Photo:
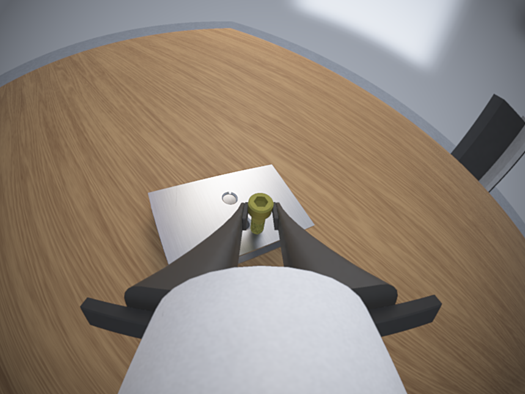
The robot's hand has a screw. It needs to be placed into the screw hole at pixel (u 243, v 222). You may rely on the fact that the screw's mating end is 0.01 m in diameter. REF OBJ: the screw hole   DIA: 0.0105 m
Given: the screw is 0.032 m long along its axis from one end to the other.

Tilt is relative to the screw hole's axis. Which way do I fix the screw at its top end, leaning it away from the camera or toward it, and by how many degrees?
Away from the camera, 3.5°
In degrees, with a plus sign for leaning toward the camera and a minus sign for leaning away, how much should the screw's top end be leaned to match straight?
-3.5°
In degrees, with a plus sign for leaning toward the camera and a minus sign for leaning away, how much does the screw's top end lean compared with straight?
+3.5°
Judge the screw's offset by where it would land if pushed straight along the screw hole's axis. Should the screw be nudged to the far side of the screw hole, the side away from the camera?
Yes
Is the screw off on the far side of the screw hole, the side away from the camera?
No
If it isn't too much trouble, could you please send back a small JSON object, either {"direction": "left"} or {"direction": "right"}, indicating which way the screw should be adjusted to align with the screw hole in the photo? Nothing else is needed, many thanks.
{"direction": "left"}
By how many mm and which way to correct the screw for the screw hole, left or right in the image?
11 mm left
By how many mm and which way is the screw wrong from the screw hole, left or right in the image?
11 mm right
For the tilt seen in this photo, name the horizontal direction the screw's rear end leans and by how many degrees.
Left, 7.7°
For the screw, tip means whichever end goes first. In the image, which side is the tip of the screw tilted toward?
Right
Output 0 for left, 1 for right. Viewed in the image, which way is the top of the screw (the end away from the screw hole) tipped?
0
